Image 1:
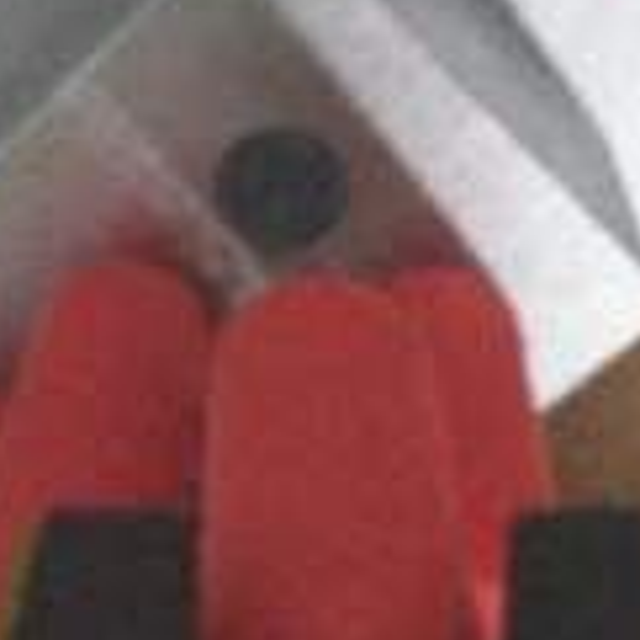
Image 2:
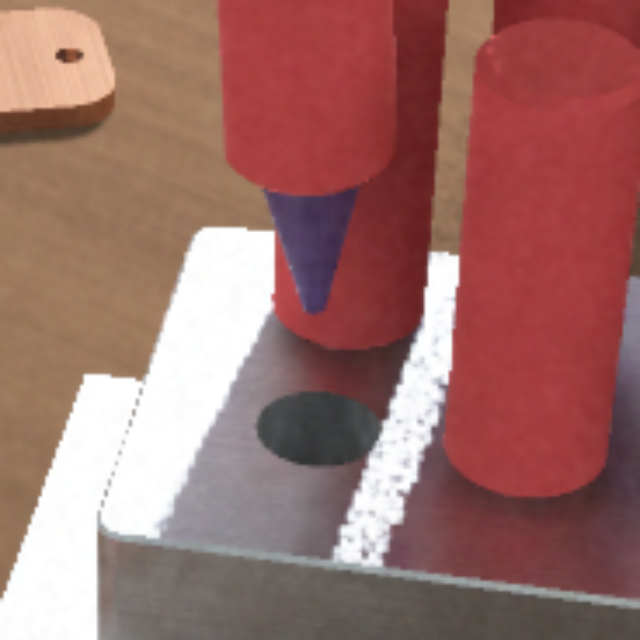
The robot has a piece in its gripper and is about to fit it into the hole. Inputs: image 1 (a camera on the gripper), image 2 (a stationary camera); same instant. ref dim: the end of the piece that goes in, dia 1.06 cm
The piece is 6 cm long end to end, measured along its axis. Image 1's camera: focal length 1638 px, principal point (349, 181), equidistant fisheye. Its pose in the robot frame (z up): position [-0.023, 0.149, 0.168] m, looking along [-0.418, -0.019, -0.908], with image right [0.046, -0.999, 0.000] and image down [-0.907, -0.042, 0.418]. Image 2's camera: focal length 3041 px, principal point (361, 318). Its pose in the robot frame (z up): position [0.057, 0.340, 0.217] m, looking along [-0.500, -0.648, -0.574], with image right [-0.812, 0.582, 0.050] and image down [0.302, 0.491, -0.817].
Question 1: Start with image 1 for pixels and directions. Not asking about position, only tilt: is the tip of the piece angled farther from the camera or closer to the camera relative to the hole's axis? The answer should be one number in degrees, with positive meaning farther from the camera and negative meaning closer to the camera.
2
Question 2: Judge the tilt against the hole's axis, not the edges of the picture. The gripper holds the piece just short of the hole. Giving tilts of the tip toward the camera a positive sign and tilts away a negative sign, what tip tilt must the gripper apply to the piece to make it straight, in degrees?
+2°
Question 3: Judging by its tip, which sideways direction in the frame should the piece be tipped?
Right
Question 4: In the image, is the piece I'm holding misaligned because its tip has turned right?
No
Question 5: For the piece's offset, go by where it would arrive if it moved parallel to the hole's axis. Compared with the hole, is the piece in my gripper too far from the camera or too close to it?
It's too far from the camera.
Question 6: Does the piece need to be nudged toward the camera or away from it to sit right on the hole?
Toward it
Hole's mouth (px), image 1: (281, 191)
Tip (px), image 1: (310, 267)
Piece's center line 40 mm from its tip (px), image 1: (335, 563)
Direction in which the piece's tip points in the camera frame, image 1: [-0.06, -0.38, 0.92]
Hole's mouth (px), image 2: (318, 428)
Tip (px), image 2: (314, 307)
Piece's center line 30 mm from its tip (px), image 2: (306, 26)
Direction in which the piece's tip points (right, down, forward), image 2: [0.02, 0.83, 0.56]
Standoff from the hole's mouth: 12 mm
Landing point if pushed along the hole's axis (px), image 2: (309, 410)
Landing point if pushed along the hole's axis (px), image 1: (313, 202)
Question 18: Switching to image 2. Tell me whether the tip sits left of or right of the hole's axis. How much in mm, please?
Left, 1 mm
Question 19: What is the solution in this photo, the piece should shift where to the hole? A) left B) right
B
